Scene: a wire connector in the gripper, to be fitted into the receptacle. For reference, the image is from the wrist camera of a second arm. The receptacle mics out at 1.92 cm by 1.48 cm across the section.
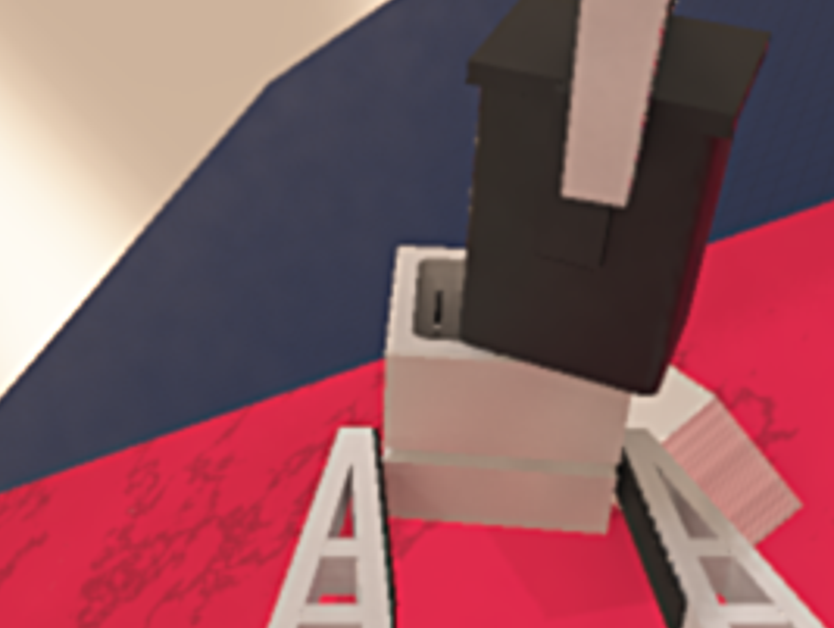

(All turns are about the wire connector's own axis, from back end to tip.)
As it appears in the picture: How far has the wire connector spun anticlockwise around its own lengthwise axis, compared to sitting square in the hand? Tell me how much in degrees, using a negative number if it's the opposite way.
-7
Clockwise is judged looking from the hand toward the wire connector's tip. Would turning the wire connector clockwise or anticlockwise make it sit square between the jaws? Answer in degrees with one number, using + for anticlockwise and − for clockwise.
7
